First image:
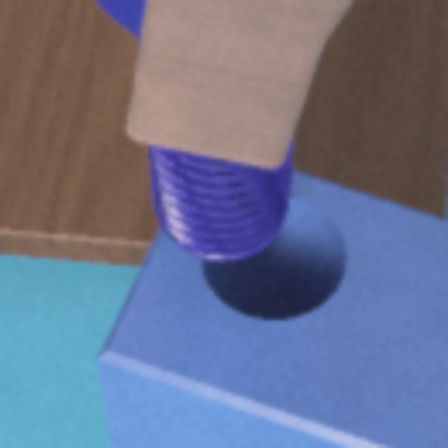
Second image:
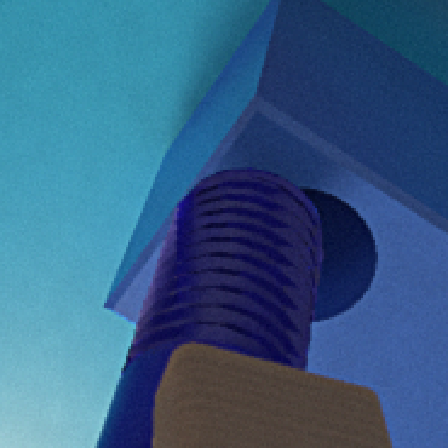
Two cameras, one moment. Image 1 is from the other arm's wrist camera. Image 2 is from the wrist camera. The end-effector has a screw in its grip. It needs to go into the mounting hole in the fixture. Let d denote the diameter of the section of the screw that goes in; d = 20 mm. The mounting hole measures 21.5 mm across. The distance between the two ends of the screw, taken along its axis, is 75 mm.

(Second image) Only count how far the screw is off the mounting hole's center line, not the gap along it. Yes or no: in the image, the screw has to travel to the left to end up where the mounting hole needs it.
No
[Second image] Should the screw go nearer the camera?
No
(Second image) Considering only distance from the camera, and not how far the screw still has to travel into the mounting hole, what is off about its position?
It is too close to the camera
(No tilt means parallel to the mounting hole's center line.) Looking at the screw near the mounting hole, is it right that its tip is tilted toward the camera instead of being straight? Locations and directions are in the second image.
Yes
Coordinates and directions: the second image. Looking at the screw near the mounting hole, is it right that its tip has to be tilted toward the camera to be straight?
No
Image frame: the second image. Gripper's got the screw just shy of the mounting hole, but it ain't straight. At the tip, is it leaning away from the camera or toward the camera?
Toward
